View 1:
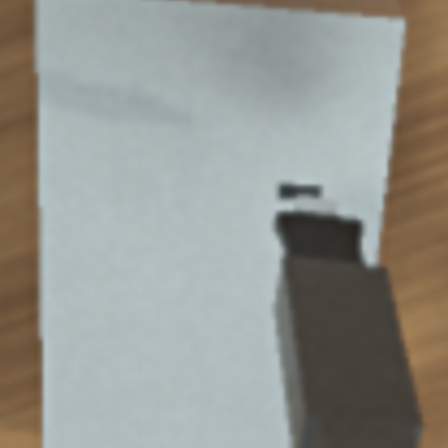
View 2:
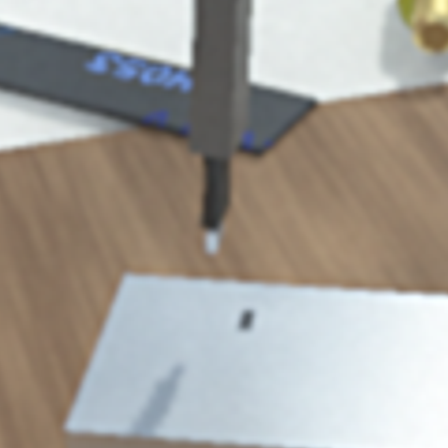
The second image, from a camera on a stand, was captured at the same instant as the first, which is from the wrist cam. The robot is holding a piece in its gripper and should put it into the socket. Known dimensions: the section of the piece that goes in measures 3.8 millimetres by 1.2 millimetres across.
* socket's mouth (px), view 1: (299, 193)
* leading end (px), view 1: (314, 202)
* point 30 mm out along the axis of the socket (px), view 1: (328, 343)
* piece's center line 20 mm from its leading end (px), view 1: (335, 318)
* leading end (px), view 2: (214, 245)
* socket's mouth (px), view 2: (246, 320)
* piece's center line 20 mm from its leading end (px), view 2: (219, 102)
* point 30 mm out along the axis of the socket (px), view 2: (241, 109)
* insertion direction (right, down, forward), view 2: [-0.01, 0.84, 0.54]
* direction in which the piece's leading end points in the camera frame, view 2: [-0.07, 0.84, 0.54]
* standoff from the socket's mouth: 11 mm
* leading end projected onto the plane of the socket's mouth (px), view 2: (216, 317)
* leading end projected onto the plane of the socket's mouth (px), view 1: (304, 155)
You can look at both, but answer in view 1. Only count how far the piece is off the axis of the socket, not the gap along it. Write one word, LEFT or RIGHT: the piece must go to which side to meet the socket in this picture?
LEFT
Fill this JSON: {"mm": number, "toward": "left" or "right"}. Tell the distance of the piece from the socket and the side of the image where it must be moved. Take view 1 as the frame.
{"mm": 1, "toward": "left"}
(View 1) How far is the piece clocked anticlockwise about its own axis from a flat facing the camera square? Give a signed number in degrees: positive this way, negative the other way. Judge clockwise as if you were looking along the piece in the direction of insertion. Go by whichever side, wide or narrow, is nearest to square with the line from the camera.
-18
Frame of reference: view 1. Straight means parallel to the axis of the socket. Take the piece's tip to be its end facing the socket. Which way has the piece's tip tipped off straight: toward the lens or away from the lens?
Toward the lens, by 3°.
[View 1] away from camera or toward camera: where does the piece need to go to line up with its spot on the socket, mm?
away from camera, 4 mm
